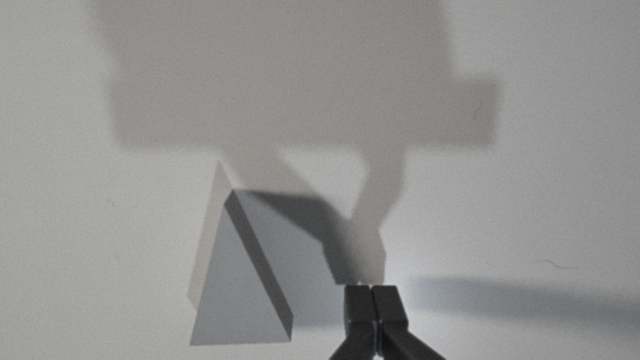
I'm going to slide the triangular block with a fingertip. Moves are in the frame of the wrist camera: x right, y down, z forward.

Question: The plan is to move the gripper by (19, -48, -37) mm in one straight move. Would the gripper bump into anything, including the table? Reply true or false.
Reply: false

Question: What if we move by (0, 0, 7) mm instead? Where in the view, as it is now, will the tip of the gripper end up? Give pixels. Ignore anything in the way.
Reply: (367, 295)
